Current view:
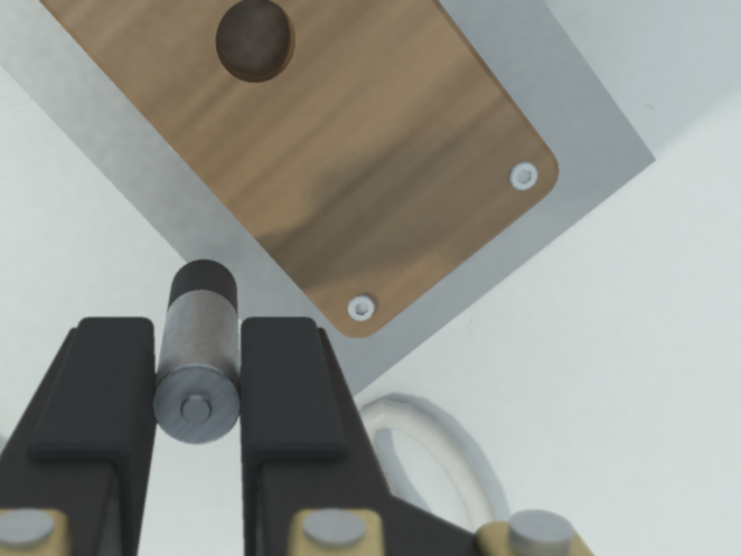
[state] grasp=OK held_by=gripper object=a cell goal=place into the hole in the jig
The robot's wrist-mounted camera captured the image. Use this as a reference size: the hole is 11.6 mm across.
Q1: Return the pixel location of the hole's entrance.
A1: (255, 41)
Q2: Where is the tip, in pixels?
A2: (204, 290)
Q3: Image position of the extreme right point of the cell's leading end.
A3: (235, 290)
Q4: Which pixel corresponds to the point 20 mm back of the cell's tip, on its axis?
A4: (201, 334)
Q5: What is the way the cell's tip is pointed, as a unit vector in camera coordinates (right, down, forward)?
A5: [0.00, -0.41, 0.91]
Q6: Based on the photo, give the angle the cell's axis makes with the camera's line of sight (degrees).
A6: 18
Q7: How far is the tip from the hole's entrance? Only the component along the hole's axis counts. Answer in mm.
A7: Unclear when looking along the axis: about 0 to 13 mm. A look from the side would settle it.
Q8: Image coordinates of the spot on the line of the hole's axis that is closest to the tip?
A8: (255, 42)
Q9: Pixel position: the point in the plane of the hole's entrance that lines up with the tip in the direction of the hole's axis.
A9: (204, 286)
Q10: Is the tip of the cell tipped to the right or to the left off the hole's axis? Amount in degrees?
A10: 0 degrees
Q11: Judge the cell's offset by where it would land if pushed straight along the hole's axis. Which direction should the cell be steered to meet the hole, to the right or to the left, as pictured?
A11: It should be steered to the right.
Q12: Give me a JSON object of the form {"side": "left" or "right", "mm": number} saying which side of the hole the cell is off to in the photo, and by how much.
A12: {"side": "left", "mm": 7.7}
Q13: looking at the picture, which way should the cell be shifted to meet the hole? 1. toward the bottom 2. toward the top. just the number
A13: 2
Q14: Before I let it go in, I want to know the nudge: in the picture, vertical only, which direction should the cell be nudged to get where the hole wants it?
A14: Up
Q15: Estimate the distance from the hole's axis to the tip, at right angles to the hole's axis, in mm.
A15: 37.7
